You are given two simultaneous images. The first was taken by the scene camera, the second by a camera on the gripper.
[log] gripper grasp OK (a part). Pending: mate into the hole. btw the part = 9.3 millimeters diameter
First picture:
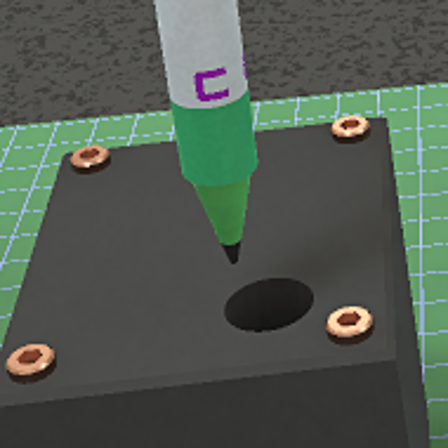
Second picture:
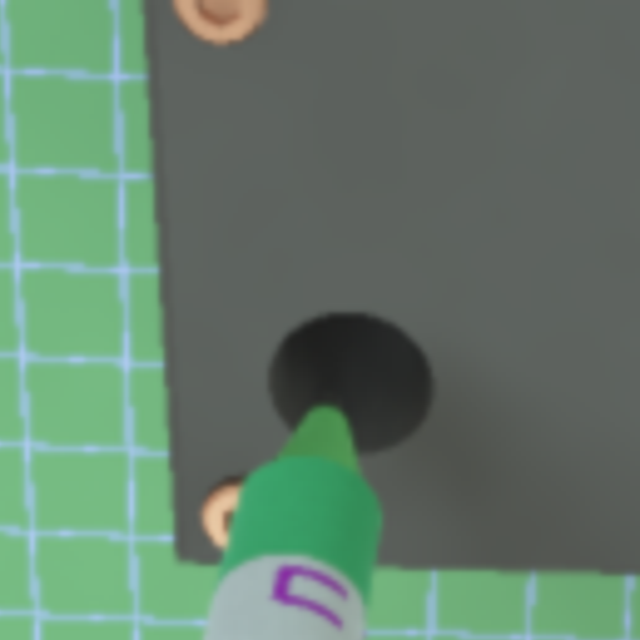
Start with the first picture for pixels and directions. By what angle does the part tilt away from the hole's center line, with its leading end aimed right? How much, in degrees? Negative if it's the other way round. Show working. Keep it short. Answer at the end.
Leading end at x=233, y=262
30 mm back along its center line: x=203, y=51
If it were straight, that would be at x=191, y=52
The difference has a component of 11.6 px right
At about 8.63 px/mm, that's 11.6 / 8.63 = 1.3 mm
Its rear end leans asin(1.3 / 30) = 2° that way, so its leading end points left
Final answer: -2
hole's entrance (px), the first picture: x=268, y=304
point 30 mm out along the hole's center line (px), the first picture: x=230, y=102
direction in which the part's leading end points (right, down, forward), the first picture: [0.04, 0.88, 0.48]
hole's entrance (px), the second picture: x=351, y=384
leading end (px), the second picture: x=331, y=396
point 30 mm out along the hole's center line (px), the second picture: x=303, y=625
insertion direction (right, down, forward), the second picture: [-0.03, -0.48, 0.88]
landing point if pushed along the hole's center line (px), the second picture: x=342, y=343
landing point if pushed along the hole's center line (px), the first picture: x=243, y=309
